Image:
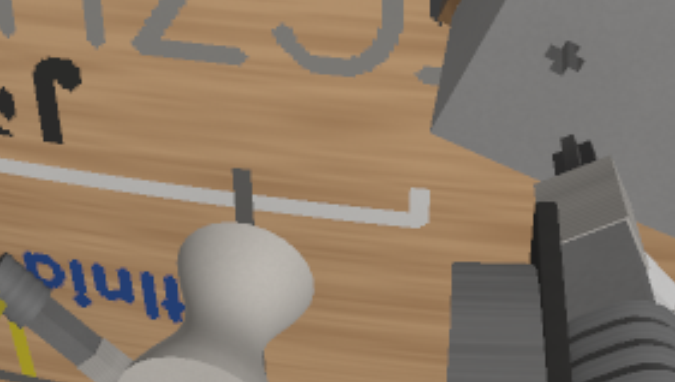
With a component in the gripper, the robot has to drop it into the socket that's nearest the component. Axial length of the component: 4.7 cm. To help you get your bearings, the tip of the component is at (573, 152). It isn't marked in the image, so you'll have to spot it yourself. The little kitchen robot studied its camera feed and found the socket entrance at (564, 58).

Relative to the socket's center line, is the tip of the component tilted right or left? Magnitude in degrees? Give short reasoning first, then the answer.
Tip at (573, 152)
30 mm back along its center line: (610, 324)
If it were straight, that would be at (572, 380)
The difference has a component of 35.8 px right
At about 13.67 px/mm, that's 35.8 / 13.67 = 2.6 mm
Its back end leans asin(2.6 / 30) = 5° that way, so its tip points left
Answer: Left, 5°
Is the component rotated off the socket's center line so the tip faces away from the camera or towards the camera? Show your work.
If it were straight, the component would be seen about 35° from end-on
It's seen about 25° from end-on
Its back end leans 35 - 25 = 10° towards the camera, so its tip points away from the camera
Answer: Away
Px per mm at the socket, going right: 9.0
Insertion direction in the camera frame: [0.07, -0.41, 0.91]
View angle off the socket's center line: 30°
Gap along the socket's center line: 18.8 mm
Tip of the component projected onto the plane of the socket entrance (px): (573, 54)
